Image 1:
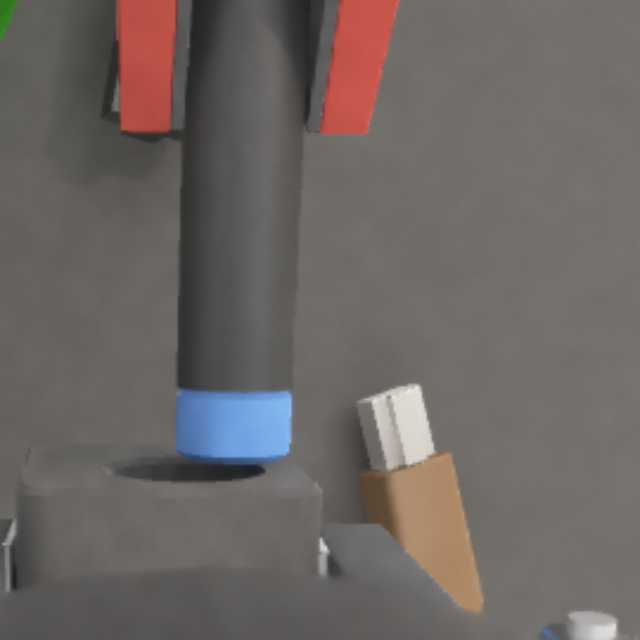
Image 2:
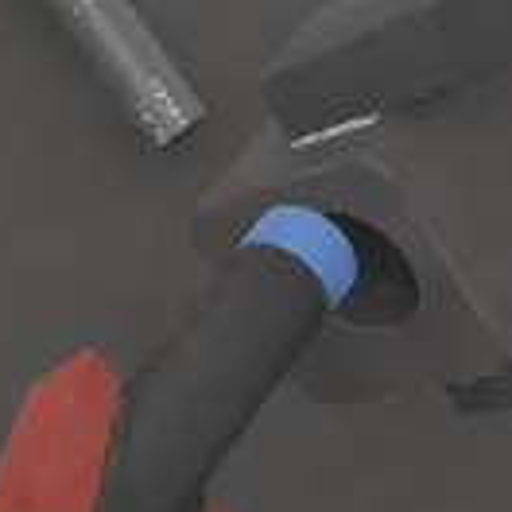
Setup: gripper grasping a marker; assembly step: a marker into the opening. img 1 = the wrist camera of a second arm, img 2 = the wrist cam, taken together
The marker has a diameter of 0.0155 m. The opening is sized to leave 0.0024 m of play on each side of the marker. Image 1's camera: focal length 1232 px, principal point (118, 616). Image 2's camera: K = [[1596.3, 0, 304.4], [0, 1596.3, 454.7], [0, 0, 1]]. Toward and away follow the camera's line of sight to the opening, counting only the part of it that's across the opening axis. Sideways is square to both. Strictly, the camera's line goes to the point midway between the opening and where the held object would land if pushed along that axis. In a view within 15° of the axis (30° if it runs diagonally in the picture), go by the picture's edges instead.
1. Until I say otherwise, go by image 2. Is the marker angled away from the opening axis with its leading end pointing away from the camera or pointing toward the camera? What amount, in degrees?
0 deg
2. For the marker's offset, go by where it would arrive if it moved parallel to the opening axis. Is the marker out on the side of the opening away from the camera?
No
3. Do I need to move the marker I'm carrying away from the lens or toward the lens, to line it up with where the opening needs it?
I need to move it away from the lens.
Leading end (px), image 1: (231, 456)
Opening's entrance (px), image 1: (184, 468)
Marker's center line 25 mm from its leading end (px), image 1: (238, 266)
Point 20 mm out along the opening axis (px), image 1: (188, 316)
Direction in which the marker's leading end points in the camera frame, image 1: [-0.01, 0.96, 0.27]
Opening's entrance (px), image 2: (349, 274)
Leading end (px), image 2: (310, 246)
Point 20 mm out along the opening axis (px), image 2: (282, 365)
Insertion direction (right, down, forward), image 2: [0.46, -0.67, 0.57]
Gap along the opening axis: 1.4 mm
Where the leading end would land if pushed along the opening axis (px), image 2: (314, 240)
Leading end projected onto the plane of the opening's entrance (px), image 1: (231, 466)
